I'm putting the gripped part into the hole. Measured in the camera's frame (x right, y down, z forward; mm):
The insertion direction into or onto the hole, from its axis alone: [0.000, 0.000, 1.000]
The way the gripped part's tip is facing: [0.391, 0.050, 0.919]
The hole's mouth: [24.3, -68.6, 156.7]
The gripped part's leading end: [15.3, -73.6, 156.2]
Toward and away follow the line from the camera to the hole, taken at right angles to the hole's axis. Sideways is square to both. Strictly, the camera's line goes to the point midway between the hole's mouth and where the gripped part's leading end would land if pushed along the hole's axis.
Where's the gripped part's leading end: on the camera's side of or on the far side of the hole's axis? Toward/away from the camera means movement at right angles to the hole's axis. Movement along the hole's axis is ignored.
Far side

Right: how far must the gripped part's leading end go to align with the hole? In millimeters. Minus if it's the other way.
+10

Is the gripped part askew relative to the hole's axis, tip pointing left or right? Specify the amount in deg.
Right, 23.0°
